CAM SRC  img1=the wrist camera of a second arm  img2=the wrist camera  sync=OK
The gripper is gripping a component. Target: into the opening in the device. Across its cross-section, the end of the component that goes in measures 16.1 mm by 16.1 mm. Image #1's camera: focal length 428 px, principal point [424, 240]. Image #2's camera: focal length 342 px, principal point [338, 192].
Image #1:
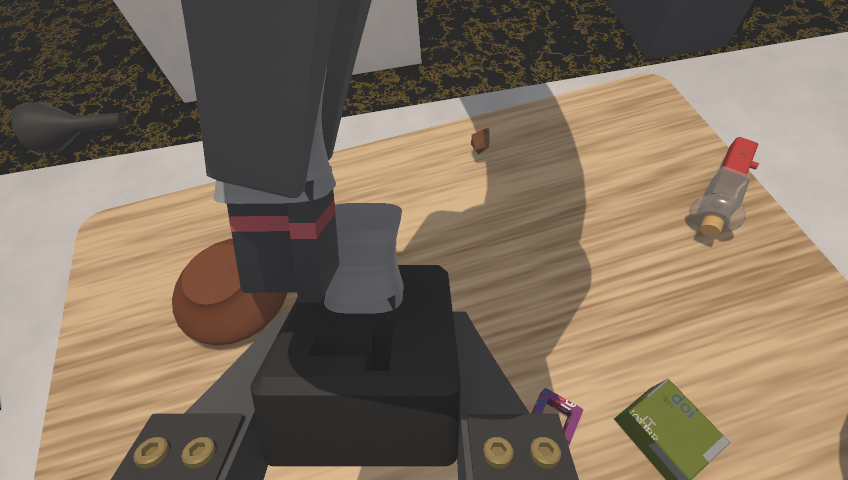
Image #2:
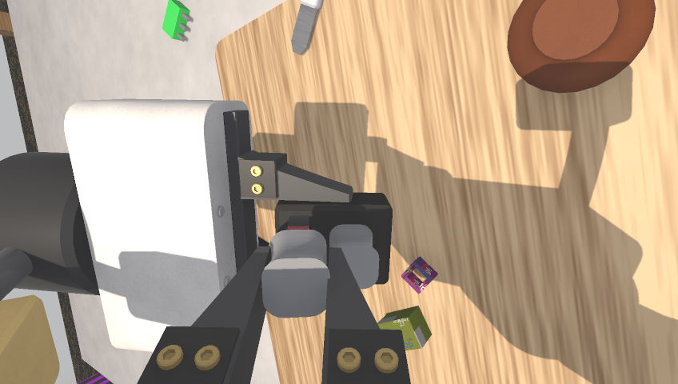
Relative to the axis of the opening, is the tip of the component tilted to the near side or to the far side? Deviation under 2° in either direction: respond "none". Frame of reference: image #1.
near side
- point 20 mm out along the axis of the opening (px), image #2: [298, 266]
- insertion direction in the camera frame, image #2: [-0.03, -0.29, 0.96]
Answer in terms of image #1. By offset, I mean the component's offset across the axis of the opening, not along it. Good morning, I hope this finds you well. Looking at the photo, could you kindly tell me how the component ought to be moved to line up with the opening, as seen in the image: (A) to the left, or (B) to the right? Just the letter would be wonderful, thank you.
B
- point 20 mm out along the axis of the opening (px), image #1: [345, 256]
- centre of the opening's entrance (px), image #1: [352, 344]
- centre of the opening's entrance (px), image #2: [302, 244]
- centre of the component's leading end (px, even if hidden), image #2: [299, 234]
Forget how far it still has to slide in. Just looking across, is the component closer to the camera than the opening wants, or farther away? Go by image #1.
farther away
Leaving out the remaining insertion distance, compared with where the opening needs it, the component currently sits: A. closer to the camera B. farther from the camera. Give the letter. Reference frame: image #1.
B
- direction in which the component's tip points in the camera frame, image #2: [-0.09, -0.28, 0.96]
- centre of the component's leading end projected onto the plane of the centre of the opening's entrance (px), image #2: [302, 220]
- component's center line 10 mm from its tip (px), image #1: [284, 235]
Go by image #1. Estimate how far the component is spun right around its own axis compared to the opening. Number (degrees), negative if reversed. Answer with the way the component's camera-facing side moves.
0
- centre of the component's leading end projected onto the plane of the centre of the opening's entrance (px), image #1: [298, 344]
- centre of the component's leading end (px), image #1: [290, 284]
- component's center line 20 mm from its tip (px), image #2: [298, 257]
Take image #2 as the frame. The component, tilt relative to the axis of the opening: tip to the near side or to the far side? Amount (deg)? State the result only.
1° to the far side
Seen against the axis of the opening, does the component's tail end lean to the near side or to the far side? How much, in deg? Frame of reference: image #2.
1° to the near side
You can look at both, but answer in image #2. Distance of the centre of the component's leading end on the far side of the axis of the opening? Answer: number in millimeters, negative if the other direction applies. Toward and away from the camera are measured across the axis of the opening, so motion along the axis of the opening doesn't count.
-11
